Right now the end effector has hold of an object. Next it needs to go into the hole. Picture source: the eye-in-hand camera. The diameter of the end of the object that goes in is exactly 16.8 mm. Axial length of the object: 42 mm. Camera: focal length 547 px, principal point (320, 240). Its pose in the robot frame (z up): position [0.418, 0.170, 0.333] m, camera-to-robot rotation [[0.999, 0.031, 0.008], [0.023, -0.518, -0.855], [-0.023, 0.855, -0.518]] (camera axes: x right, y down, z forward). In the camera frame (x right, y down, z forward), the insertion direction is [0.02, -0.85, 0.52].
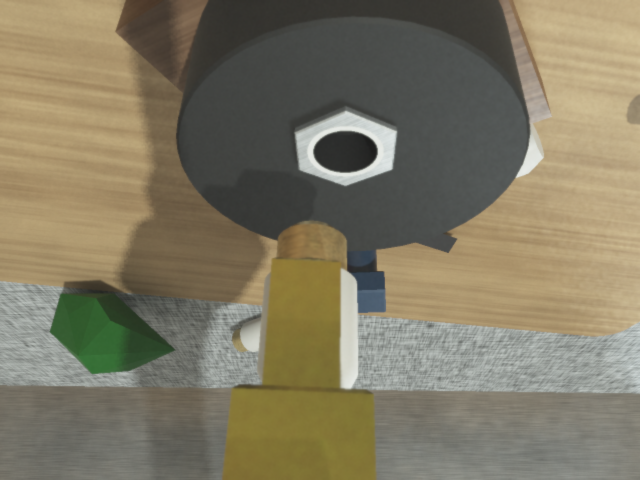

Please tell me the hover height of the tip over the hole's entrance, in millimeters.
24.0 mm
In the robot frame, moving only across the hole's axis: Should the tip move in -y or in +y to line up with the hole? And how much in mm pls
+y, 2.6 mm
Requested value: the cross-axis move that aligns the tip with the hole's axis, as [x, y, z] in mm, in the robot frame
[8.0, 2.6, 0.0]
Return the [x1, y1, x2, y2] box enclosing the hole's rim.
[313, 130, 378, 172]
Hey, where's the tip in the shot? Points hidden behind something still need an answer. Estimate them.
(312, 233)
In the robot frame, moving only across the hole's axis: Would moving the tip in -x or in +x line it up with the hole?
+x
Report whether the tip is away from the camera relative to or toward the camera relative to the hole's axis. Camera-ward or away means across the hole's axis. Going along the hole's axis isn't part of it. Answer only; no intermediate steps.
away
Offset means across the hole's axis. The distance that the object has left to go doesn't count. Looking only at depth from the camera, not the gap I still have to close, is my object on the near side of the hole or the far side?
It's on the far side.
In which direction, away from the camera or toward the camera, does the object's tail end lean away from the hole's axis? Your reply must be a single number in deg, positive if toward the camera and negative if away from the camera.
0
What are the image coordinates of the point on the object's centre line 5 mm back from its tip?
(311, 251)
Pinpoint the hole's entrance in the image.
(345, 152)
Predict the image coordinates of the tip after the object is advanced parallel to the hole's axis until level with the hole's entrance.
(315, 157)
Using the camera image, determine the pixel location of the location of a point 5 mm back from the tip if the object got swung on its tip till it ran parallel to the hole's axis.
(311, 251)
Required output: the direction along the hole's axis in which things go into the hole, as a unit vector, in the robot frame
[0.00, 0.00, -1.00]
